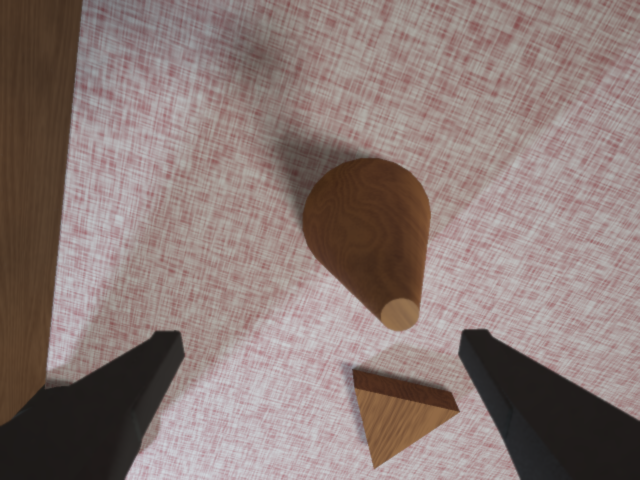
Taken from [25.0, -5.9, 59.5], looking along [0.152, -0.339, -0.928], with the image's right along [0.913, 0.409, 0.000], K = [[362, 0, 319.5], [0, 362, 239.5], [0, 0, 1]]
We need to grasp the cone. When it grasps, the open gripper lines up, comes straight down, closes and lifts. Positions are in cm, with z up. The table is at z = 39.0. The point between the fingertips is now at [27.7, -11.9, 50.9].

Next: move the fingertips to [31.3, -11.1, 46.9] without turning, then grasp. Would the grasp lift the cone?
Yes.

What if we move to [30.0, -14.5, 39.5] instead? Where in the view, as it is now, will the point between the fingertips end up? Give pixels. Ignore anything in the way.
[336, 269]

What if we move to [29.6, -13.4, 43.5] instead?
[341, 283]

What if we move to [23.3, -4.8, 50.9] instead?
[262, 6]

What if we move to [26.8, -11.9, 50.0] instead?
[291, 313]

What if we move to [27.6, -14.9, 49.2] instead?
[284, 374]

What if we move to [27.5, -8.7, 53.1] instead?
[375, 288]

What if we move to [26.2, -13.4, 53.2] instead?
[238, 428]
